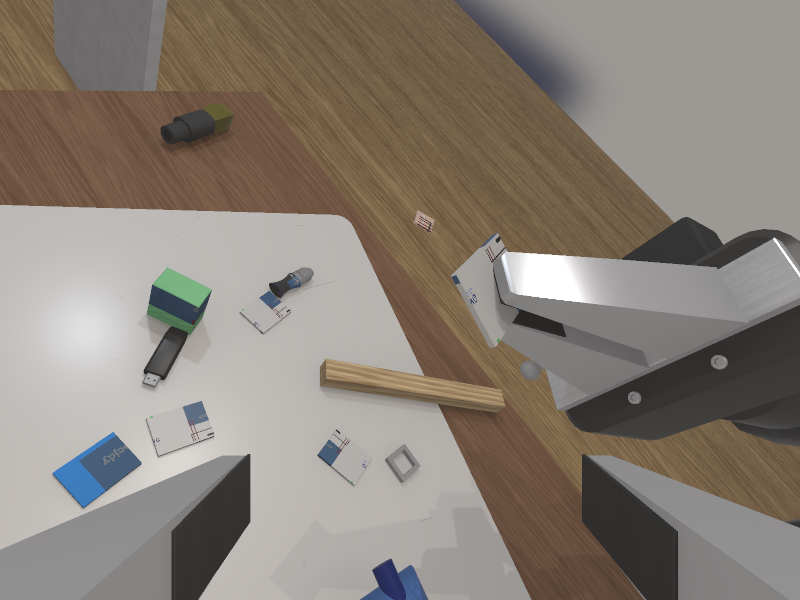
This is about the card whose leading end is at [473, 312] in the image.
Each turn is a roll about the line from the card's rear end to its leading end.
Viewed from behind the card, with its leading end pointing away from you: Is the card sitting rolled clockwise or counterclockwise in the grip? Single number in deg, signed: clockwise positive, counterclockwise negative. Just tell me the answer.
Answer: -18
